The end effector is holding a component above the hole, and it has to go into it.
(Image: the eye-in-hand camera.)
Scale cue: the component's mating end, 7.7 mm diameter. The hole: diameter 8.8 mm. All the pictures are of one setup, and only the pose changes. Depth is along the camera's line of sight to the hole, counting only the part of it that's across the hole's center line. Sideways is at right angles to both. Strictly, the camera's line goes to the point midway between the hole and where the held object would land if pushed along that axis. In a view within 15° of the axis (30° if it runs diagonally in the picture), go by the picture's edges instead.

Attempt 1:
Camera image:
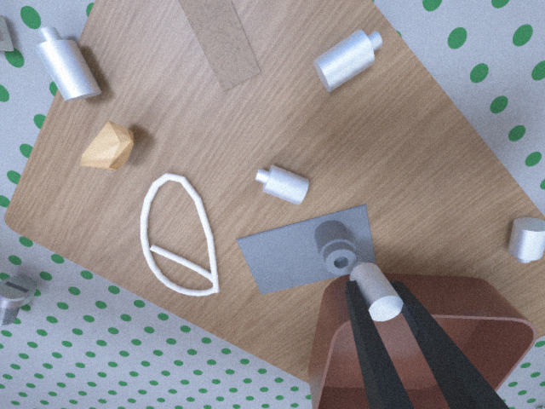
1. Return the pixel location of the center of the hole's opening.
(341,262)

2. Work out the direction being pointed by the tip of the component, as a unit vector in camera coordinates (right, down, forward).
[-0.11, -0.44, 0.89]

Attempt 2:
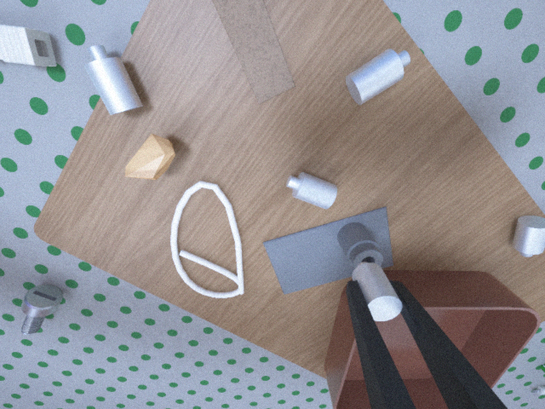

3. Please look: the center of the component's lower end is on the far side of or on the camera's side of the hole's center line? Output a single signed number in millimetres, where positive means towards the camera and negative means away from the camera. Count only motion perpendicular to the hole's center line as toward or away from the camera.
11.4

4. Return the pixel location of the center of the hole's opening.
(368,262)

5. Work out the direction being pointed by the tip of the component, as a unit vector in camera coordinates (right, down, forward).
[0.00, -0.45, 0.90]

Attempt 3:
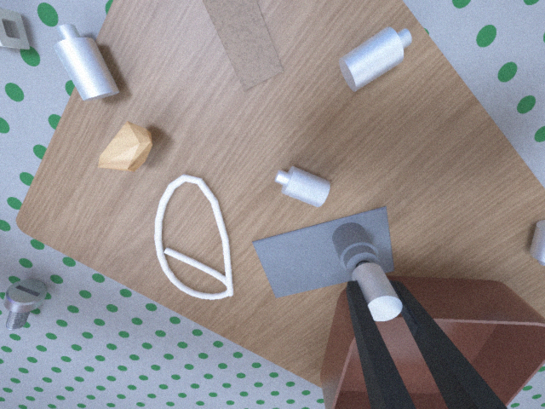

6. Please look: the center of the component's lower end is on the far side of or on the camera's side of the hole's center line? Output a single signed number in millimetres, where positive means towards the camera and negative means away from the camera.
0.0

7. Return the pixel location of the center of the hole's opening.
(363,266)

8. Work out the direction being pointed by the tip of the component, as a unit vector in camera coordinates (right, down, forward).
[0.00, -0.45, 0.90]

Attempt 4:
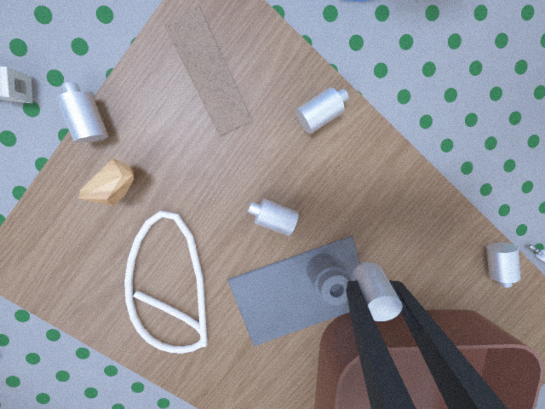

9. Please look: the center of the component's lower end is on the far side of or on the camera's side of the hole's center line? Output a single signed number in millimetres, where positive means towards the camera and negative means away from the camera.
2.3

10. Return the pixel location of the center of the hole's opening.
(337,290)

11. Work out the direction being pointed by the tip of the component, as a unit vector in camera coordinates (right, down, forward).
[0.00, -0.45, 0.90]

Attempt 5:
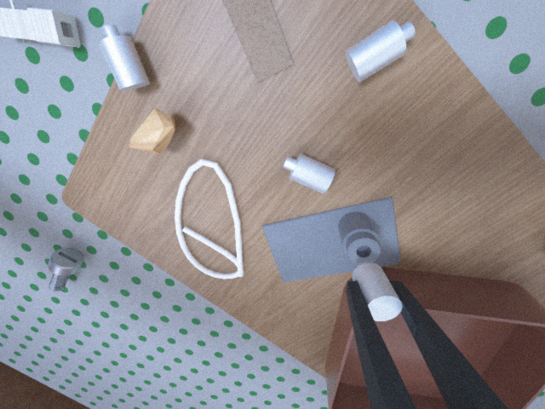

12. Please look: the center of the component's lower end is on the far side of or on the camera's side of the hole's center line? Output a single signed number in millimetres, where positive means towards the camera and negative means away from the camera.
-3.4

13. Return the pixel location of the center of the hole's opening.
(363,251)

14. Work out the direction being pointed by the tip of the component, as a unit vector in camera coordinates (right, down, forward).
[0.00, -0.45, 0.90]
